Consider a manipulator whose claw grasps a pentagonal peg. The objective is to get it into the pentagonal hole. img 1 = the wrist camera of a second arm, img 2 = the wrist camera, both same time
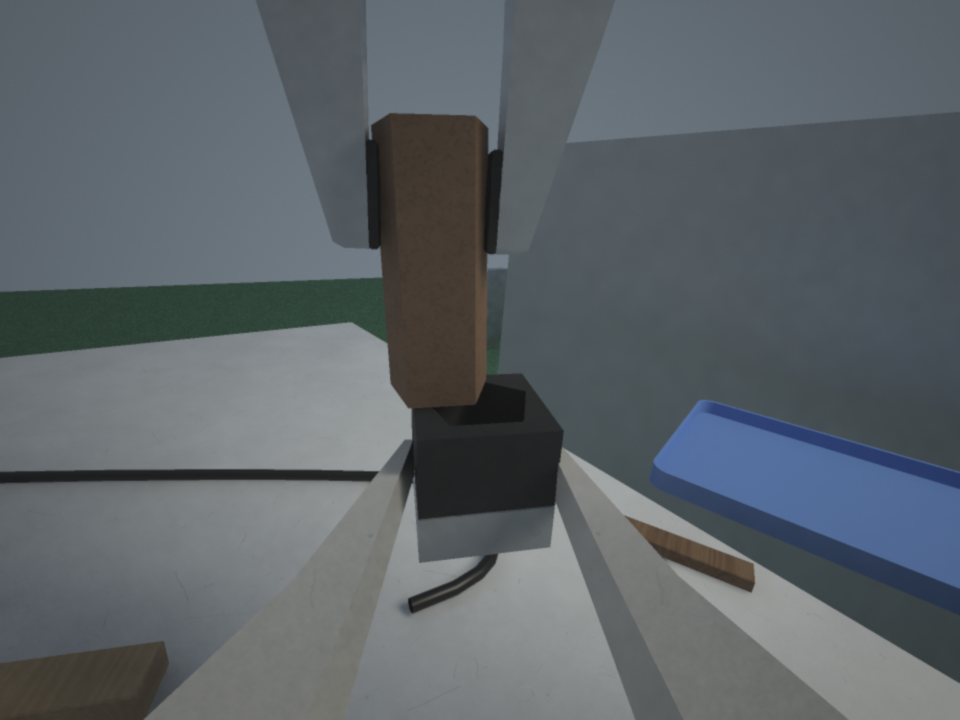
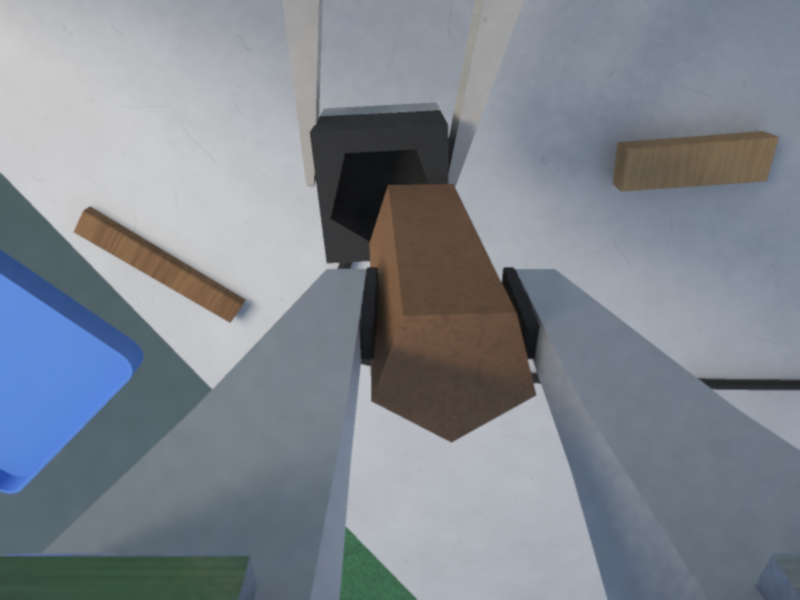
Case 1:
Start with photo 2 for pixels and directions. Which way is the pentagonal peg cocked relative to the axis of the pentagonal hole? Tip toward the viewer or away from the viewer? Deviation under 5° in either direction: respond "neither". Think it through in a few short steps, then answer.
Tip at [420, 227]
50 mm back along its center line: [446, 336]
If it were straight, that would be at [437, 336]
The difference has a component of 0.6 px away from the viewer
At about 4.95 px/mm, that's 0.6 / 4.95 = 0.1 mm
Its rear end leans asin(0.1 / 50) = 0° that way
Answer: neither

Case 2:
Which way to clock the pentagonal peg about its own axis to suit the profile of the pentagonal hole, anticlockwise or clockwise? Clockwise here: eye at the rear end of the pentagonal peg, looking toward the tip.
Anticlockwise

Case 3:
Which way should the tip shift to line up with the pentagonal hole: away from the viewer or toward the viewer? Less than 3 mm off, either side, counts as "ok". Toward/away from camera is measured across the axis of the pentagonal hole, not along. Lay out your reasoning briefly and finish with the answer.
Photo 2: tip at [420, 227], pentagonal hole at [383, 198]
Photo 1: tip at [439, 387], pentagonal hole at [478, 401]
Let g be the gap along the axis, d the offset away from photo 2's camera, and s the offset to the right in photo 2
s ≈ 8.6 mm
In photo 2 it looks 6.8 mm out along the axis: 0.32 g + 0.94 d - 0.1 s = 6.8
In photo 1 it looks 3.1 mm out along the axis: 0.9 g + 0.42 d - 0.1 s = 3.1
Solving: g = 0.7 mm, d = 7.9 mm
Answer: Toward

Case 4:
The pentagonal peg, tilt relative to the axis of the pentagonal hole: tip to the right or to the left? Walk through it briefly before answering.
Tip at [420, 227]
50 mm back along its center line: [446, 336]
If it were straight, that would be at [437, 336]
The difference has a component of 9.2 px to the right
At about 5.95 px/mm, that's 9.2 / 5.95 = 1.5 mm
Its rear end leans asin(1.5 / 50) = 2° that way, so its tip points to the left
Answer: Left
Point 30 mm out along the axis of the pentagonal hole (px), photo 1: [482, 280]
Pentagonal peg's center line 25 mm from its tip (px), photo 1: [436, 292]
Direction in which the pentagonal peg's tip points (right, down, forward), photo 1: [0.00, 0.94, 0.35]
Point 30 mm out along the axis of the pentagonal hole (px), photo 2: [382, 248]
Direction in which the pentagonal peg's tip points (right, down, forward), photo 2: [-0.05, -0.49, 0.87]
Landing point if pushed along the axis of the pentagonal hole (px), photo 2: [420, 226]
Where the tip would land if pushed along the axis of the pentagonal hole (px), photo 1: [439, 390]
